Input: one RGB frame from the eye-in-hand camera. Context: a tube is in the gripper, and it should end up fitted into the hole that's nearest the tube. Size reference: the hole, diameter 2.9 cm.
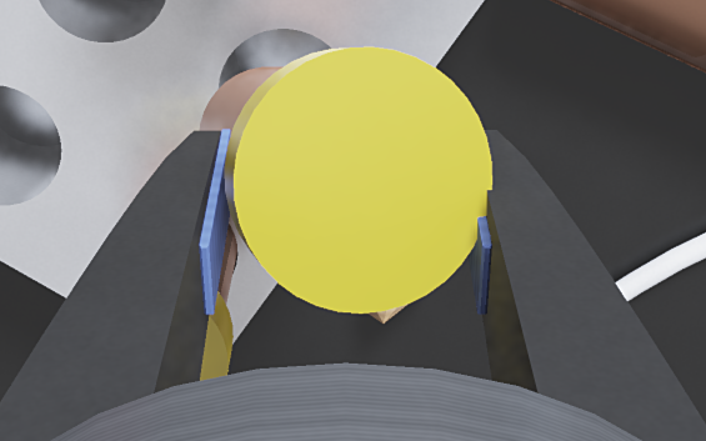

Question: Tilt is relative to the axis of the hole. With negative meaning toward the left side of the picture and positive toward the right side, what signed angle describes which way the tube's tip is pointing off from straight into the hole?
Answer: -10°
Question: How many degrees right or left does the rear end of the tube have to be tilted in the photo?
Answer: 10° left.
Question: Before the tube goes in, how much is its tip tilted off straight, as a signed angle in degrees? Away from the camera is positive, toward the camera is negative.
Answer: +19°
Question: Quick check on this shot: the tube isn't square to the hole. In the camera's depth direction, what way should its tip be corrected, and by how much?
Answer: Toward the camera, 19°
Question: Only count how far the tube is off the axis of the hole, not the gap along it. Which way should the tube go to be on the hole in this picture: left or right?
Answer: right
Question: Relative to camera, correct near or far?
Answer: Near
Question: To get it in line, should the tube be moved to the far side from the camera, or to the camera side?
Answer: To the camera side, 2.1 mm.
